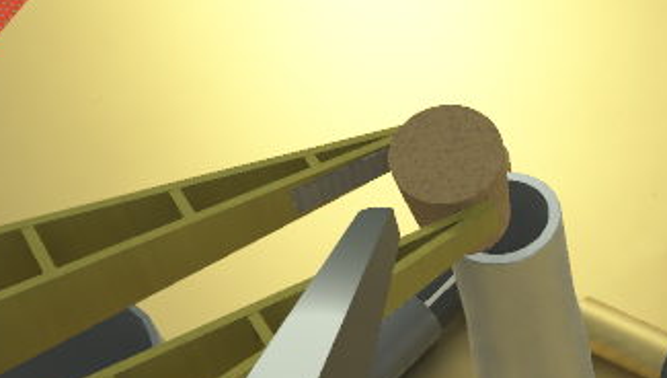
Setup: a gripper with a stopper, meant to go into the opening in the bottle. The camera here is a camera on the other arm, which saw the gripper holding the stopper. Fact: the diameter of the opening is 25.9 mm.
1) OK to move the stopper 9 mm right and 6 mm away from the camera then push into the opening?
Not yet. Tilt the stopper's back end 13° away from the camera, pivoting on its bottom. Then make that move, and slide it straight in.

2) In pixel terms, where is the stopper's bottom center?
(465, 215)

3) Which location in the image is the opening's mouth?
(501, 216)

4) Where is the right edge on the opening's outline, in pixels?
(548, 205)

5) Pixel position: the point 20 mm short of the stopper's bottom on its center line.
(454, 179)

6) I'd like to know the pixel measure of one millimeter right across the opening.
3.8

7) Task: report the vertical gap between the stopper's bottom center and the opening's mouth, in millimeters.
11 mm

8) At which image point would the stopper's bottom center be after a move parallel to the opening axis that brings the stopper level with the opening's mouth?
(471, 240)

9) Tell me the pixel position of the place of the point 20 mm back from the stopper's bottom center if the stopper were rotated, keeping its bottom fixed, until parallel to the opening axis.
(451, 165)
